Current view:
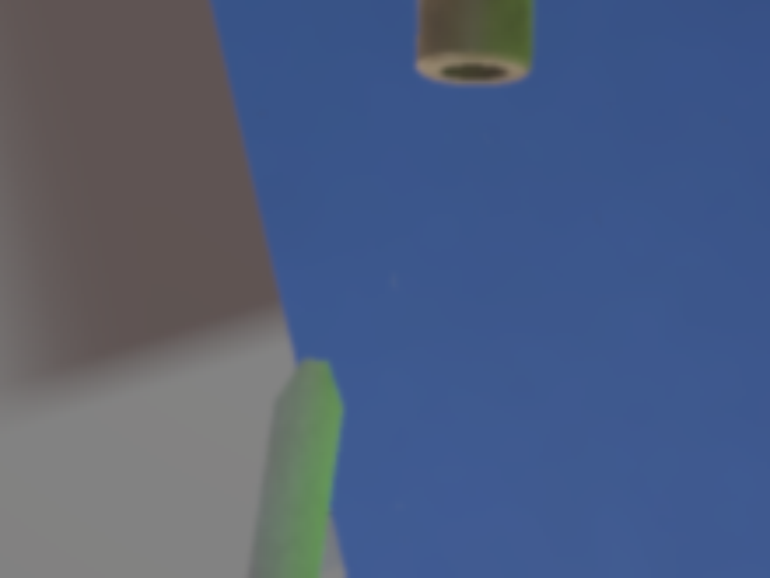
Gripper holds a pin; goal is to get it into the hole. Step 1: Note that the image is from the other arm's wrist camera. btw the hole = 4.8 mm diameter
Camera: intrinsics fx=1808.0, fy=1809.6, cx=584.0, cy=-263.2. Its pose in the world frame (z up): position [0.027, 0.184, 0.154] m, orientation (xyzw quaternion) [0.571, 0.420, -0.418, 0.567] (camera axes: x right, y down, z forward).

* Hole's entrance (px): (474, 72)
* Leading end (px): (315, 360)
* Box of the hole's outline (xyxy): [439, 63, 509, 80]
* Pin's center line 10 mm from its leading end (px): (289, 531)
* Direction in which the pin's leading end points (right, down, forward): [0.10, -0.93, 0.36]
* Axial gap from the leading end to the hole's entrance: 1.90 cm
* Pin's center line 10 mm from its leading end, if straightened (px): (305, 533)
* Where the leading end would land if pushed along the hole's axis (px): (332, 64)

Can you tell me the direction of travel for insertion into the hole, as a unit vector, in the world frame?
[-0.87, -0.41, -0.27]

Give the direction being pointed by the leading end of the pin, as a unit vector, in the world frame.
[-0.86, -0.35, -0.38]

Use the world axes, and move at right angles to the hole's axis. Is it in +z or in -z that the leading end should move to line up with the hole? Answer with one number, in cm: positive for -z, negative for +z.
0.88

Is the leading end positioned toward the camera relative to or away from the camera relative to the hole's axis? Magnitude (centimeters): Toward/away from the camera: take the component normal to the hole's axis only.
0.13 cm toward

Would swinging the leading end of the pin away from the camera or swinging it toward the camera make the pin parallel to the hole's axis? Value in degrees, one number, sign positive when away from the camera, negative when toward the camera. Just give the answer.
4

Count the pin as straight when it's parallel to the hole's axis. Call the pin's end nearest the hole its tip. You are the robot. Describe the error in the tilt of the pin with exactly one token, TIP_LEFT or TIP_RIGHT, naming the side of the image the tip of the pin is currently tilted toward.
TIP_RIGHT

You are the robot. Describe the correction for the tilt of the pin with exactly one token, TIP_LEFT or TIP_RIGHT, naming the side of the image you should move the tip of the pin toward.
TIP_LEFT

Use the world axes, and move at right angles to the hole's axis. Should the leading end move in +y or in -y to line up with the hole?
-y
